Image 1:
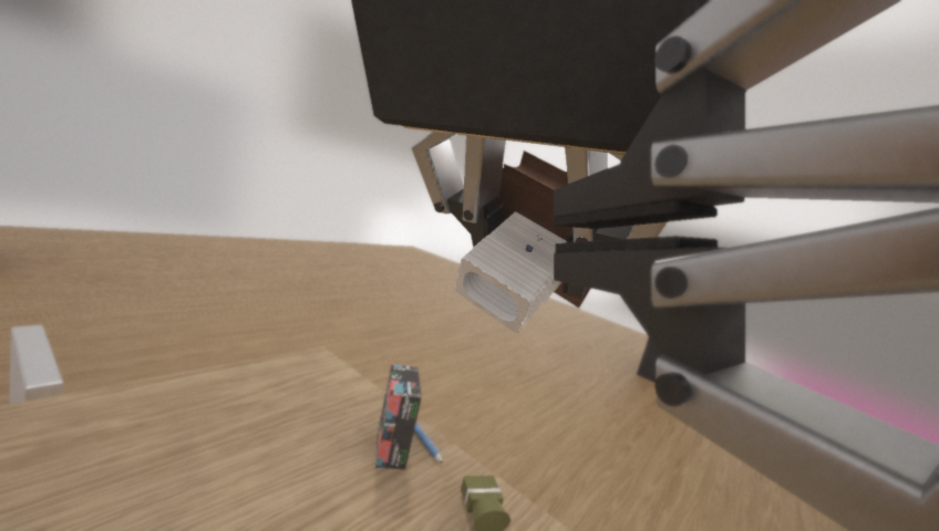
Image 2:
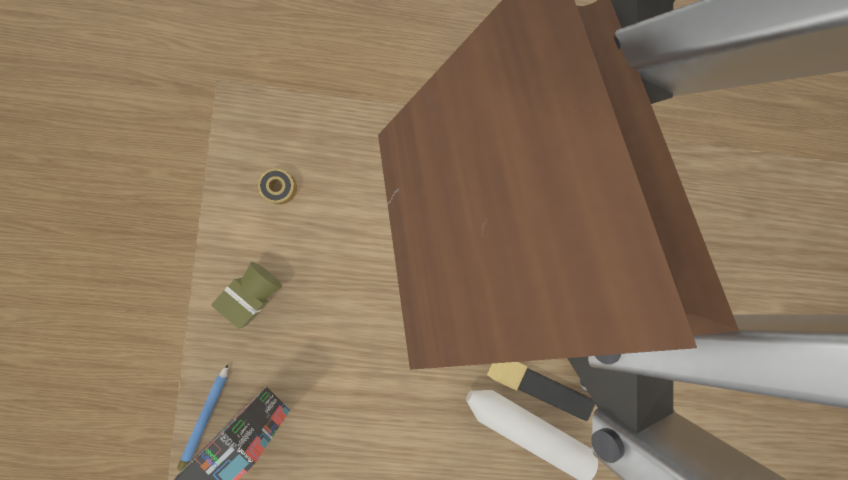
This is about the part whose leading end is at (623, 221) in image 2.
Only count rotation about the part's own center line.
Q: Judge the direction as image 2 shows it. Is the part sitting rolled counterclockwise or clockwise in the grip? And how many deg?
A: Counterclockwise, 18.2 degrees
